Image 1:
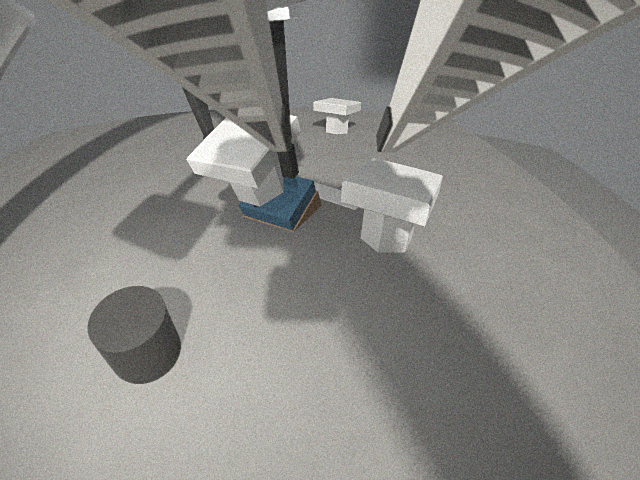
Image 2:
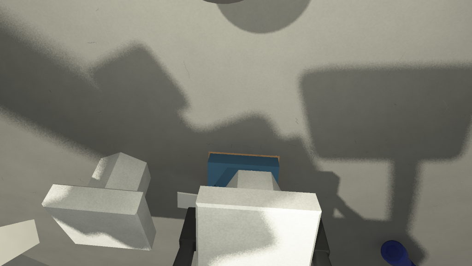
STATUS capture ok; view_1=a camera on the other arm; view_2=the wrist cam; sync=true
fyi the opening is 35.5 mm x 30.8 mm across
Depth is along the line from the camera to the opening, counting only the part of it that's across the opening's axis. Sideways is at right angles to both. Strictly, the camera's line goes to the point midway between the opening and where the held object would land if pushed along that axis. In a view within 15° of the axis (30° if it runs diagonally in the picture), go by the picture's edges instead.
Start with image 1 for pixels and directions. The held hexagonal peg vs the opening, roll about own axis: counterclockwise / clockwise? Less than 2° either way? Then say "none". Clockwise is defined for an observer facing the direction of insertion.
none
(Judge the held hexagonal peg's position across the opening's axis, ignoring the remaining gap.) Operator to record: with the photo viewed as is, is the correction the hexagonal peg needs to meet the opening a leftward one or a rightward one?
Rightward
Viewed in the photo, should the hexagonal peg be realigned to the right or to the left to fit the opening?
Right
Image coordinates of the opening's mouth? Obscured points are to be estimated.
(275, 192)
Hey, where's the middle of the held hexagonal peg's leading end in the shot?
(261, 186)
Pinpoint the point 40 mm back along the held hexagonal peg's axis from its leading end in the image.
(241, 139)
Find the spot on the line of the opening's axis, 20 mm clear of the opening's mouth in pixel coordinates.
(267, 171)
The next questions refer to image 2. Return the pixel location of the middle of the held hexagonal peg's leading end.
(252, 194)
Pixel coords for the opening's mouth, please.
(241, 191)
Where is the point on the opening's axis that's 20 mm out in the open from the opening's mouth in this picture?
(240, 213)
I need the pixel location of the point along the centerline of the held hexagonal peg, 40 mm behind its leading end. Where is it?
(253, 250)
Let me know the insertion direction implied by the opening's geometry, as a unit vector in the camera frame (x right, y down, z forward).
[0.06, -0.38, 0.92]
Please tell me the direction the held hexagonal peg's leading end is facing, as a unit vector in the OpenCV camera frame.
[0.05, -0.39, 0.92]
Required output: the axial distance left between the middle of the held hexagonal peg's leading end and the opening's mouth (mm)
8.4 mm
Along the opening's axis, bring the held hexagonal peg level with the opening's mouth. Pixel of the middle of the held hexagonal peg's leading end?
(252, 185)
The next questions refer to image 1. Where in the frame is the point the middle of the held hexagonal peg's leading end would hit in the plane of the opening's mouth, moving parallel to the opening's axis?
(265, 195)
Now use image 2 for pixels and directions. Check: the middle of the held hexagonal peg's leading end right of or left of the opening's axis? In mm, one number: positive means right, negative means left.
+6.3
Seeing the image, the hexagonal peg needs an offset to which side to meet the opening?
The left
